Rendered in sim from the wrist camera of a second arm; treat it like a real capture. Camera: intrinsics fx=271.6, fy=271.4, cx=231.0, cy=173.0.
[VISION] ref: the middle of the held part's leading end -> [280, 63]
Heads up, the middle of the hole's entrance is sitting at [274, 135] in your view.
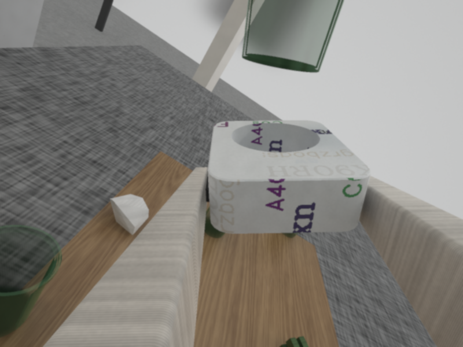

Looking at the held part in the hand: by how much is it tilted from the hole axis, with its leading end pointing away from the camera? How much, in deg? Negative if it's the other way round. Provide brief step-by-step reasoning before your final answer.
If it were straight, the held part would be seen about 85° from end-on
It's seen about 85° from end-on
Its tail end leans 85 - 85 = 0°
So: 0
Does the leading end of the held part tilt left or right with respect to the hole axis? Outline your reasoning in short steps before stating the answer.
Leading end at [280, 63]
10 mm back along its center line: [287, 30]
If it were straight, that would be at [282, 30]
The difference has a component of 5.1 px right
At about 3.15 px/mm, that's 5.1 / 3.15 = 1.6 mm
Its tail end leans asin(1.6 / 10) = 9° that way, so its leading end points left
So: left
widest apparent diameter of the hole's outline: 88 px
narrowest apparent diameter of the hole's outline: 29 px
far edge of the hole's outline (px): [275, 122]
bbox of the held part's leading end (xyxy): [241, 56, 319, 72]
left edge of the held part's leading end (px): [242, 56]
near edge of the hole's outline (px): [273, 152]
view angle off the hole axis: 71°
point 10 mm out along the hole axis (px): [276, 108]
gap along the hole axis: 24.9 mm
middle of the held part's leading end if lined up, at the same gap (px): [279, 64]
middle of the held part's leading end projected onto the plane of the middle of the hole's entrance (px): [275, 133]
